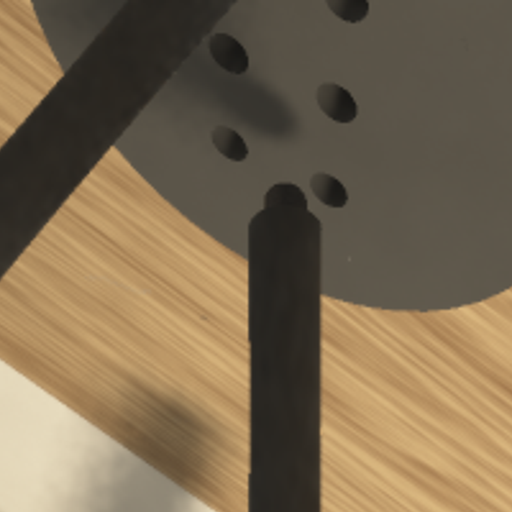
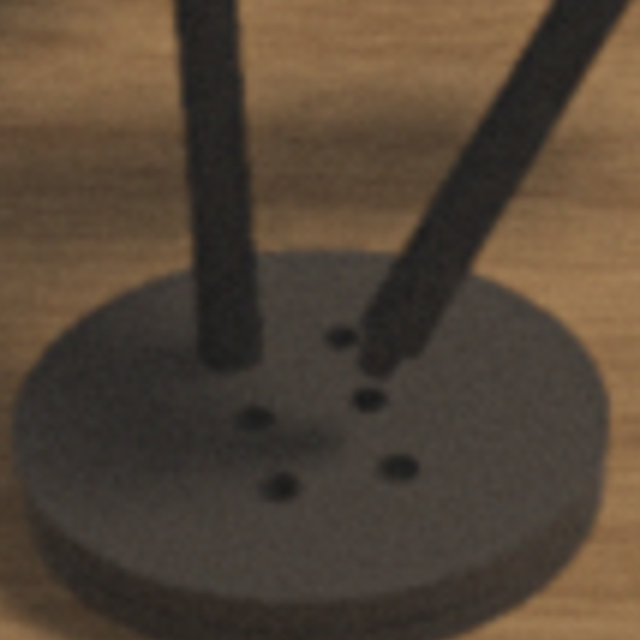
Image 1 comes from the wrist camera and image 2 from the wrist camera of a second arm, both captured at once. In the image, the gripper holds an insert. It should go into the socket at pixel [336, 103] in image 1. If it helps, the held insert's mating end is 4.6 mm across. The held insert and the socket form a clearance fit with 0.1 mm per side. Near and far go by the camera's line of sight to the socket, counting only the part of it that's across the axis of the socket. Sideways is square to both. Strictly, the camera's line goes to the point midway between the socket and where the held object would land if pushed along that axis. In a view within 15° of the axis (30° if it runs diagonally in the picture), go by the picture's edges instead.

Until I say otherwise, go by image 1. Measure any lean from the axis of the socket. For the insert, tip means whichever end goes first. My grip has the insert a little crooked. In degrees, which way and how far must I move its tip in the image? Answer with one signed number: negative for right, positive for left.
-27°
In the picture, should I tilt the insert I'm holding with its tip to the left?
No
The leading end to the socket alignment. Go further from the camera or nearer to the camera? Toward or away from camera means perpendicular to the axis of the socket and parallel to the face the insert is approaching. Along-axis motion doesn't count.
Nearer
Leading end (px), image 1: (285,194)
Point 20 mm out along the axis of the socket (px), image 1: (239,233)
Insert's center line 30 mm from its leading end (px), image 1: (284,439)
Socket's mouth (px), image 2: (367,399)
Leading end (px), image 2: (370,370)
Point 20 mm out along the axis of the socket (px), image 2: (364,247)
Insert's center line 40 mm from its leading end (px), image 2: (560,52)
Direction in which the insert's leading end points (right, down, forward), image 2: [-0.48, 0.76, 0.43]
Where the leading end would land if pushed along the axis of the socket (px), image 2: (371,433)
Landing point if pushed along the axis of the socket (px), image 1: (323,142)
